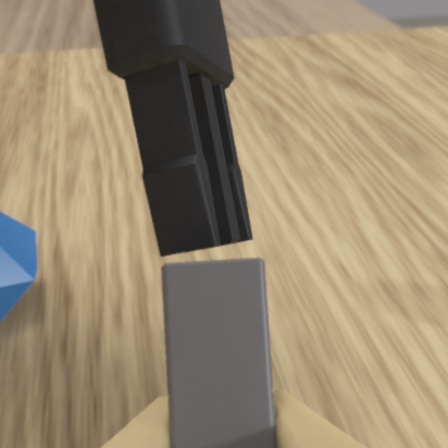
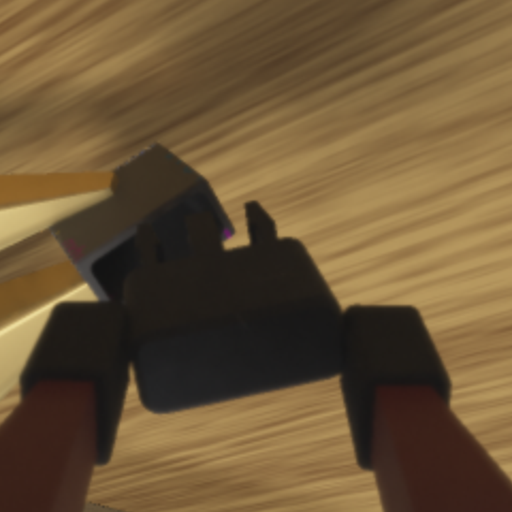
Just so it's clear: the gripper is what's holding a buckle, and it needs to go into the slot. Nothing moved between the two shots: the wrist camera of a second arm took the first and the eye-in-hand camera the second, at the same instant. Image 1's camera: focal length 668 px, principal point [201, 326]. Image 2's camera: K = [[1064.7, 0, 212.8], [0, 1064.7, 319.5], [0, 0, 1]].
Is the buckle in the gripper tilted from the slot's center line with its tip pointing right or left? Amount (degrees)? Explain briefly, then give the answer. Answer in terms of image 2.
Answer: Tip at [201, 236]
30 mm back along its center line: [224, 306]
If it were straight, that would be at [278, 306]
The difference has a component of 52.3 px left
At about 7.23 px/mm, that's 52.3 / 7.23 = 7.2 mm
Its rear end leans asin(7.2 / 30) = 14° that way, so its tip points right
So: Right, 14°
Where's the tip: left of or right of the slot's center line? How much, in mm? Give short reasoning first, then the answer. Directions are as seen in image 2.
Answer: Tip at [201, 236], slot at [158, 248]
Gap along the axis ≈ 5.3 mm
Pushed straight in, it lands at [190, 225]
Its miss has a component of 32.5 px right
Scale that way ≈ 6.03 px/mm
Offset = 32.5 / 6.03 = 5.4 mm
So: Right, 5.4 mm
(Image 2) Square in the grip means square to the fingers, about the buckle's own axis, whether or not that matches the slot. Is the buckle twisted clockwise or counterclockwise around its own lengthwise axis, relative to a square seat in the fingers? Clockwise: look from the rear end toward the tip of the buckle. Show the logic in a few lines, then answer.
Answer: Across its tip, its midline runs from [141, 248] to [261, 223]
Square in the fingers, that would run from [140, 237] to [262, 234]
So it's rolled about 11° counterclockwise
So: Counterclockwise
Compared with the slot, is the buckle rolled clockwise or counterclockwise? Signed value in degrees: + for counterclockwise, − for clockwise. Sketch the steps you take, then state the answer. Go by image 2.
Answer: Across its tip, its midline runs from [141, 248] to [261, 223]
Matched to the slot, that would run from [149, 265] to [254, 205]
So it's rolled about 19° clockwise
So: -19
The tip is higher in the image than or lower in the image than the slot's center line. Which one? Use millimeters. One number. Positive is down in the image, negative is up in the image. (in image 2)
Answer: -3.2
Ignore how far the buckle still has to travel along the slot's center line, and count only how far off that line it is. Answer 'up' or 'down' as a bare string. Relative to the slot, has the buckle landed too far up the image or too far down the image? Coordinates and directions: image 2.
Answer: up
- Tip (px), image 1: [210, 247]
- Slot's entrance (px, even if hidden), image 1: [213, 278]
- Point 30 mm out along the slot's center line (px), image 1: [200, 55]
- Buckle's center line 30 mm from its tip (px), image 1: [167, 26]
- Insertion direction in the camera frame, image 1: [0.06, 0.99, -0.10]
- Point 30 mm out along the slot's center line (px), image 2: [225, 319]
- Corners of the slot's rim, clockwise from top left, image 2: [86, 266], [202, 188], [227, 231], [114, 308]
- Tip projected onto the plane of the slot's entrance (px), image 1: [212, 285]
